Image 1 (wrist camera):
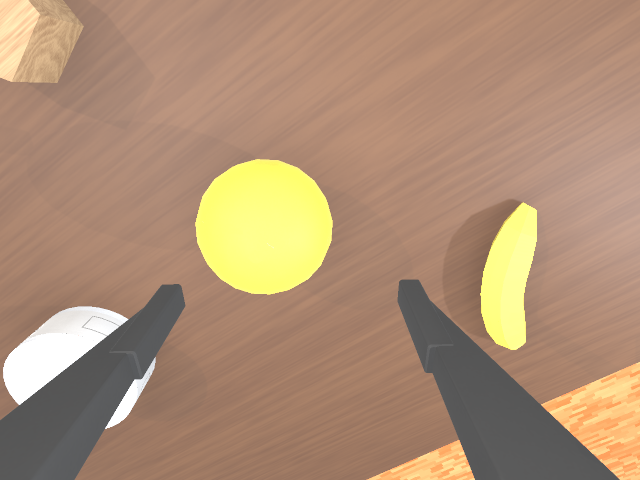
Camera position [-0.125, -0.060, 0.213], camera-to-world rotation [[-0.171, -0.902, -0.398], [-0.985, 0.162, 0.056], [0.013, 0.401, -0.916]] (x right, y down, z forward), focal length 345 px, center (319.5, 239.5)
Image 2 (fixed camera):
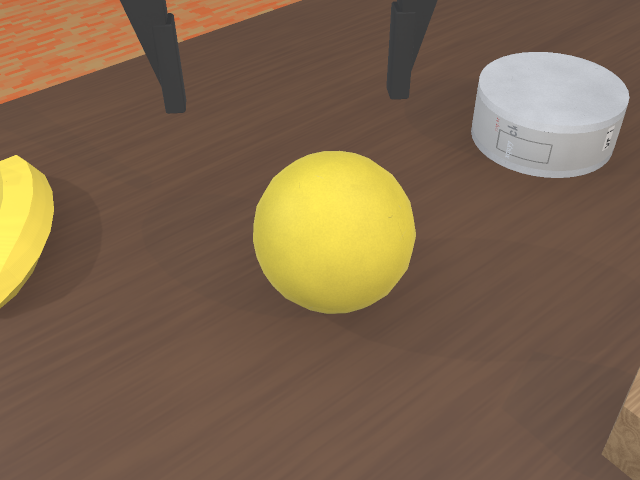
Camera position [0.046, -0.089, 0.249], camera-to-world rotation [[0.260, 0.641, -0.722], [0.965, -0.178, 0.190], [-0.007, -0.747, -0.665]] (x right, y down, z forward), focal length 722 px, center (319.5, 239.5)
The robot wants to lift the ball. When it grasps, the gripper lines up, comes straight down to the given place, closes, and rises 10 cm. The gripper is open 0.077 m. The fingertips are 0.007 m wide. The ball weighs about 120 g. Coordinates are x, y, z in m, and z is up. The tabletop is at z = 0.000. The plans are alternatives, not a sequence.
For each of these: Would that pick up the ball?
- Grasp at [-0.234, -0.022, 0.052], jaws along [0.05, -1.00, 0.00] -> No.
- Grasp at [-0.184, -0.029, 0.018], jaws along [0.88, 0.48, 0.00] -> Yes.
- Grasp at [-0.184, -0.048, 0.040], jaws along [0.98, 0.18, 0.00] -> No.
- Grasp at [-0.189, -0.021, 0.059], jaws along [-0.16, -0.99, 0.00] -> No.
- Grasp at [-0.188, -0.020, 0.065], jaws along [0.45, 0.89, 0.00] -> No.
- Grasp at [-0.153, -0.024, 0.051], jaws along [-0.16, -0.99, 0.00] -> No.
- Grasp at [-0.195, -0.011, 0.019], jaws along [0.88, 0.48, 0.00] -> Yes.
